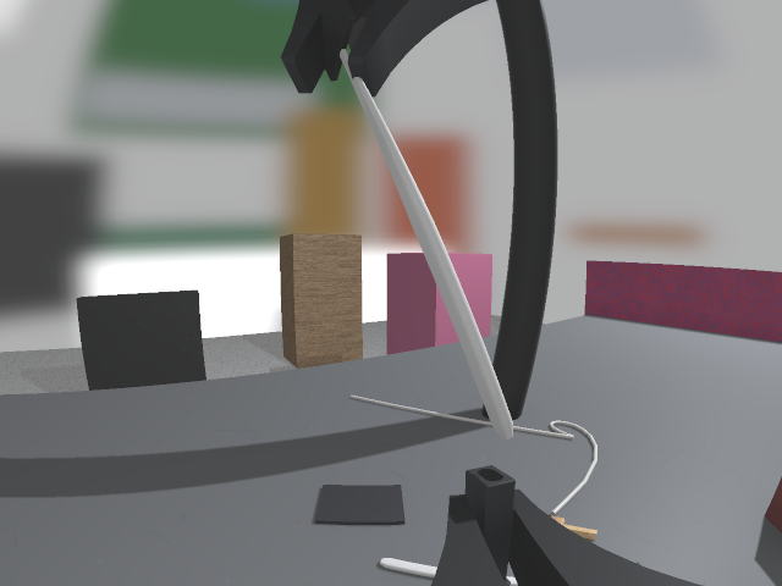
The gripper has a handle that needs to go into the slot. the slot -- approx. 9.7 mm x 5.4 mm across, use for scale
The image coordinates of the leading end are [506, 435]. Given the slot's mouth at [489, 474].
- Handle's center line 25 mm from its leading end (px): [477, 357]
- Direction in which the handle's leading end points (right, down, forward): [0.38, 0.92, 0.00]
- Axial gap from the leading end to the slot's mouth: 10.2 mm
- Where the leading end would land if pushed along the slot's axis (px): [505, 469]
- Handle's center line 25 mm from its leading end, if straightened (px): [506, 347]
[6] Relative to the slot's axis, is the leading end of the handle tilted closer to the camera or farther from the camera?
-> Farther
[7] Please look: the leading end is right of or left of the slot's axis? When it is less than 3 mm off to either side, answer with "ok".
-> Right
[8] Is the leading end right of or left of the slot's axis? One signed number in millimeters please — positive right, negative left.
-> 4.3
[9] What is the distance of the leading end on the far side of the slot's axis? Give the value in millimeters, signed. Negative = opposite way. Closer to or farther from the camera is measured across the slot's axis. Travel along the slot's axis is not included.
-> 4.1
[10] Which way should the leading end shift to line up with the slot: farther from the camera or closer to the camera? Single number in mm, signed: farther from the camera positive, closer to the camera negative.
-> -4.1
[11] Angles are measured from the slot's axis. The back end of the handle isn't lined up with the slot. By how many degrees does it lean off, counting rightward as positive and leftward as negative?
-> -18°
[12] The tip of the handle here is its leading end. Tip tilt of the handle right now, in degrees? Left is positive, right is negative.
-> -18°
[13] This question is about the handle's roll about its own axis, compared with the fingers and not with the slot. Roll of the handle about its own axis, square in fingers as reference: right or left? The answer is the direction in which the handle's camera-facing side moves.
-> Right
